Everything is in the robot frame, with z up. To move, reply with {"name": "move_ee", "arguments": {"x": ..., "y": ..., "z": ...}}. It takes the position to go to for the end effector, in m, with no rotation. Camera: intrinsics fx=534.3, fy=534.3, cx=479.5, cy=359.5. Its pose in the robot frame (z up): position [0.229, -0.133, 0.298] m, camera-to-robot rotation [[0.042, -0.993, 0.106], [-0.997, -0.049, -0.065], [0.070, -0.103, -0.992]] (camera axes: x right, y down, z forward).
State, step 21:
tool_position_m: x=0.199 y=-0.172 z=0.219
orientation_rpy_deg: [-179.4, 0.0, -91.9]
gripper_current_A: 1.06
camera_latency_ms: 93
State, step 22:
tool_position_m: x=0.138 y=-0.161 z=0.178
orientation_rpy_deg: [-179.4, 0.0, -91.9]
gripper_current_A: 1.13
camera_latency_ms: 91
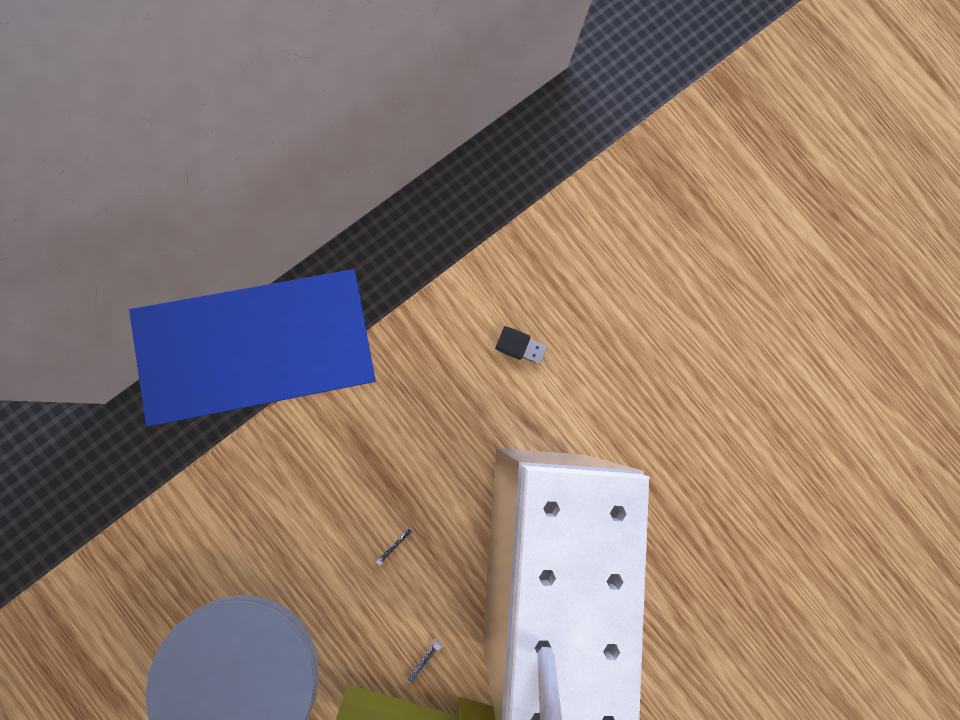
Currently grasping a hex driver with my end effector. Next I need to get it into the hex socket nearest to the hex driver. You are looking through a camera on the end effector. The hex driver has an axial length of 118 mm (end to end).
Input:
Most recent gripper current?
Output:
1.13 A
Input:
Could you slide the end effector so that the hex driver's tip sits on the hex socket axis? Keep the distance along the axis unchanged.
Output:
{"name": "move_ee", "arguments": {"x": 0.138, "y": -0.161, "z": 0.178}}
